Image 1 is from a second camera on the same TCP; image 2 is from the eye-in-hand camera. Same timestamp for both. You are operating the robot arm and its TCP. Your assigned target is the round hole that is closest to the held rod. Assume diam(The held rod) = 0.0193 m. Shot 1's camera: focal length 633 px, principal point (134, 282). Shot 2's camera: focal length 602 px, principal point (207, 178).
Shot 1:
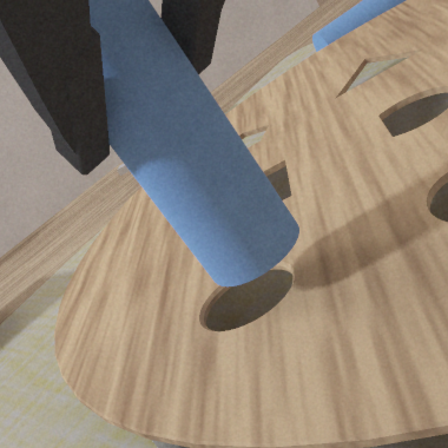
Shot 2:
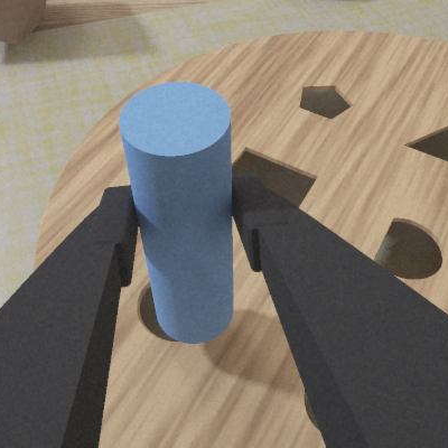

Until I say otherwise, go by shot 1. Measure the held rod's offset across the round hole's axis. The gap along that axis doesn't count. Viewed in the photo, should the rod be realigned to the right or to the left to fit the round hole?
Left
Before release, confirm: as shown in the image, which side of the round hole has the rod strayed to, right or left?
Right
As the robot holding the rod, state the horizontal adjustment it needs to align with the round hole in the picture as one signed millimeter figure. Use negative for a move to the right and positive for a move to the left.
+6.1 mm
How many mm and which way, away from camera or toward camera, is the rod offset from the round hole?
5.3 mm toward the camera.
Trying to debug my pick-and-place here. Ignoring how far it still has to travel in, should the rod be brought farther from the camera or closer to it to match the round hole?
Farther
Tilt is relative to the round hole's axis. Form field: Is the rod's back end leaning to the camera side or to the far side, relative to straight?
The back end leans 2° to the camera side.
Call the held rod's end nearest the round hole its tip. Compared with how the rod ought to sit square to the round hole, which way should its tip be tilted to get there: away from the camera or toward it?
Toward it
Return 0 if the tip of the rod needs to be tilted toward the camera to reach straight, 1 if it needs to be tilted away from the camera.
0
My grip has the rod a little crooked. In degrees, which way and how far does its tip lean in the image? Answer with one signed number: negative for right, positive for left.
-3°
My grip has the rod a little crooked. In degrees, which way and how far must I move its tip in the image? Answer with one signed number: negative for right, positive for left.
3°
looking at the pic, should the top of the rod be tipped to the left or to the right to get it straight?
right
